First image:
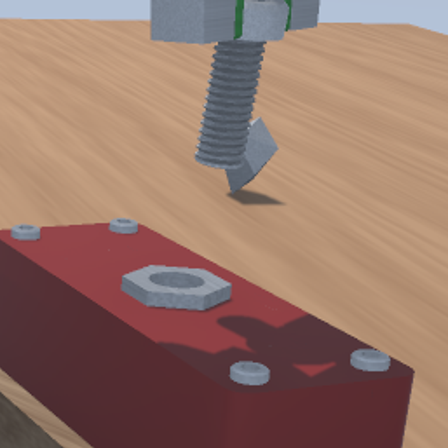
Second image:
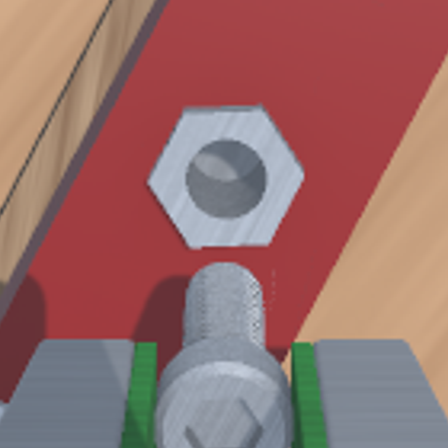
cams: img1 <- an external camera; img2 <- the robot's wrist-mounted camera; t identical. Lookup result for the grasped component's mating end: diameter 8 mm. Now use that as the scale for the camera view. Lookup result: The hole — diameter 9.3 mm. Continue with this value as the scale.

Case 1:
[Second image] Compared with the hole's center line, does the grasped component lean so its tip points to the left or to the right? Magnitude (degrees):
0°
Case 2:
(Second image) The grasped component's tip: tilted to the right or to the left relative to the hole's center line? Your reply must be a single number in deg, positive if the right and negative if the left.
0
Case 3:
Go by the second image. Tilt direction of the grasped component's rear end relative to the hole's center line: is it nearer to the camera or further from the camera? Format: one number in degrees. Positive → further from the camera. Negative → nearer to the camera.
+5
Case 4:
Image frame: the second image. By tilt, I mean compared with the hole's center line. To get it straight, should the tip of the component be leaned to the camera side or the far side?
Lean it 5° to the far side.
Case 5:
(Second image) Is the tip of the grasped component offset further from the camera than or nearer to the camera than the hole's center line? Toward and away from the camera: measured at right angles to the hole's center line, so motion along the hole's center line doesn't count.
Further
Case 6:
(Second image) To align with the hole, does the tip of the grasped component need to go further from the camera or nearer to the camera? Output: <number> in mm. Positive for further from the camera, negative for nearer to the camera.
-5.7
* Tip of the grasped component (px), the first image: (218, 162)
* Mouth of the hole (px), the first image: (176, 279)
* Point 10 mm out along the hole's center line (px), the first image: (182, 220)
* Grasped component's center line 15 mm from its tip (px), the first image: (235, 67)
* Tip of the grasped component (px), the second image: (224, 296)
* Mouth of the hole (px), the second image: (226, 179)
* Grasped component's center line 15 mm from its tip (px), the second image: (223, 370)
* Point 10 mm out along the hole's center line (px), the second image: (226, 208)
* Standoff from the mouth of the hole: 20.6 mm
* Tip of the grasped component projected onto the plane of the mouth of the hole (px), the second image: (224, 227)
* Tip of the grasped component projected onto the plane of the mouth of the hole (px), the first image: (204, 287)
